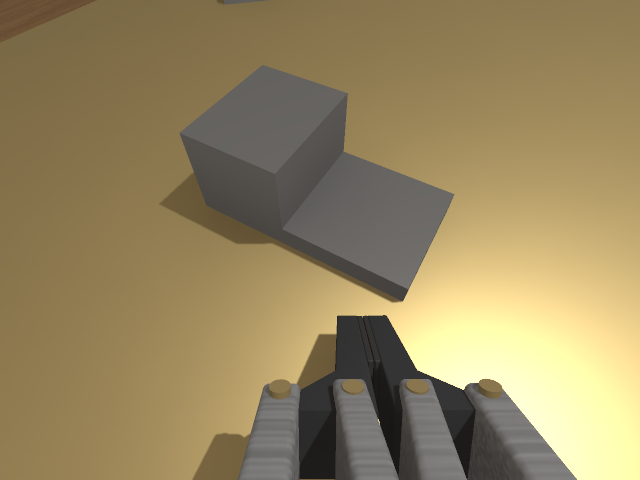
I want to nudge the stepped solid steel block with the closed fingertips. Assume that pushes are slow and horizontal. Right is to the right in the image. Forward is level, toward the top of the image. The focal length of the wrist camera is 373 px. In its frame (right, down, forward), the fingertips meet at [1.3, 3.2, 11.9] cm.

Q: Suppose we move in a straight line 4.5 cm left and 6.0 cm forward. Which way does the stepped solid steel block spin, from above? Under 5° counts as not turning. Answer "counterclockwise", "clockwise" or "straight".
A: clockwise

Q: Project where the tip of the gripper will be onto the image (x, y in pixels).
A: [243, 197]

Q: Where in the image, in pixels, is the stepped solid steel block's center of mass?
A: [296, 168]

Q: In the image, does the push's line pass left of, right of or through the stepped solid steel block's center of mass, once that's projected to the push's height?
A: Left of it

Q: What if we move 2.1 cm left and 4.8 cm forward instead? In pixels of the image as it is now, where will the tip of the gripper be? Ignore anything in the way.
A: [301, 219]

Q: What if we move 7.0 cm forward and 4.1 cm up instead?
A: [359, 93]
